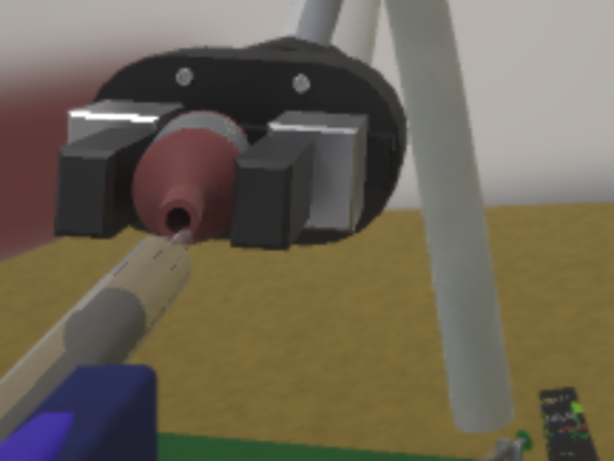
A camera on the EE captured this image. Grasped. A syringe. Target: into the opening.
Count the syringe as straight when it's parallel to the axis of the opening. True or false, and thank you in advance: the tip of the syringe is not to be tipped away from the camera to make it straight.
False

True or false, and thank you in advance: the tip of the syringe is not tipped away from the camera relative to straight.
True
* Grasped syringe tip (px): (185, 237)
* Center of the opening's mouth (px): (177, 220)
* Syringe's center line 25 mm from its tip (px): (140, 289)
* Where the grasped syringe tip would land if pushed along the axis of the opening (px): (189, 225)
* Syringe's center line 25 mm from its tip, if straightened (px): (170, 281)
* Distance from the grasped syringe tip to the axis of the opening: 2.5 mm
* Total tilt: 11 deg
